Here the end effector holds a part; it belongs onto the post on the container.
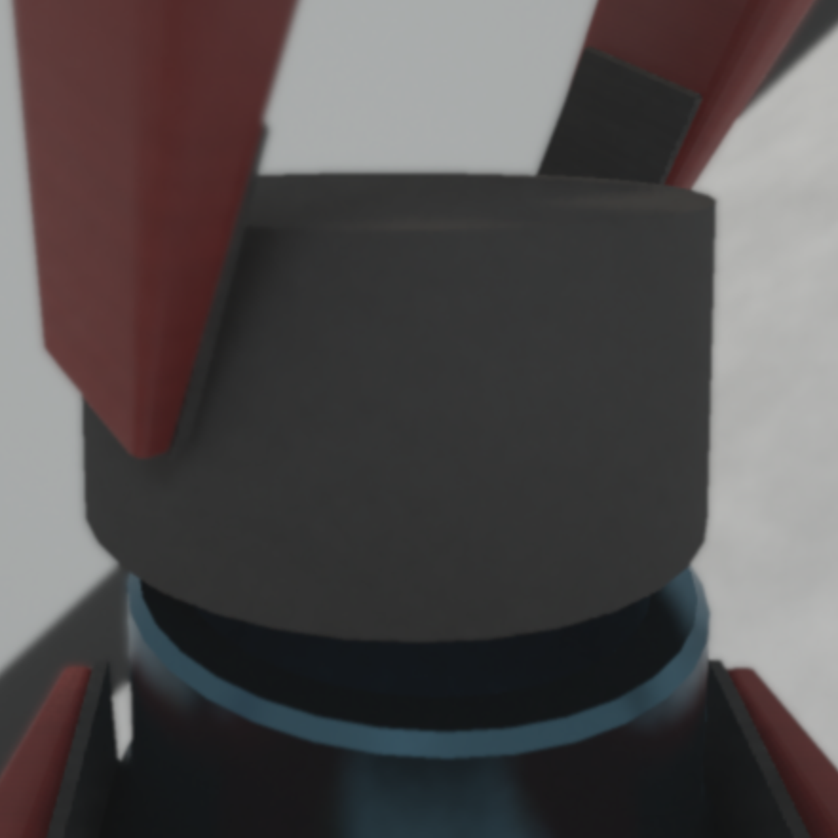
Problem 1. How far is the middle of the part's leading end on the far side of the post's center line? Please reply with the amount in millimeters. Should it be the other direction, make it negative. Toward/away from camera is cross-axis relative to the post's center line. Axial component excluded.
+2.0
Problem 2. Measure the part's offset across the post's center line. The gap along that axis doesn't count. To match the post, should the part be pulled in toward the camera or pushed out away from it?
Pulled in
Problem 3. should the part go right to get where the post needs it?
yes
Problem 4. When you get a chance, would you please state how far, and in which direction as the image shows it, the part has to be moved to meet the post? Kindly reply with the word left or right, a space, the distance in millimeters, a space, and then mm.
right 2.1 mm
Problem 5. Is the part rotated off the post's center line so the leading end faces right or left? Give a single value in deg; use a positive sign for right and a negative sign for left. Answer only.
0
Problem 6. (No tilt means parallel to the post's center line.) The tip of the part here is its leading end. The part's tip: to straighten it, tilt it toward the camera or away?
Away, by 2°.
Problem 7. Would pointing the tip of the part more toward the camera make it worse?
Yes
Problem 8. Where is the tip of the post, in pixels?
(409, 548)
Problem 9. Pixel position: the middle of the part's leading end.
(387, 478)
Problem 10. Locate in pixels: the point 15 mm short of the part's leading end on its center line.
(387, 323)
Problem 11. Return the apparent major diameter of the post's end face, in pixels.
559
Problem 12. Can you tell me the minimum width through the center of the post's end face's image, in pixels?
285
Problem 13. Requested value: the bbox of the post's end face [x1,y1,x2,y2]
[139, 445, 696, 729]
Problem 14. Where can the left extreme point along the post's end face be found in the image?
(148, 536)
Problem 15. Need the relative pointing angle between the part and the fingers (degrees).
24
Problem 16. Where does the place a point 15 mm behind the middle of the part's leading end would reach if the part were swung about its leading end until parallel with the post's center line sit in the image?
(388, 324)
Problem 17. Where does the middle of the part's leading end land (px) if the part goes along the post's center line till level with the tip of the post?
(386, 536)
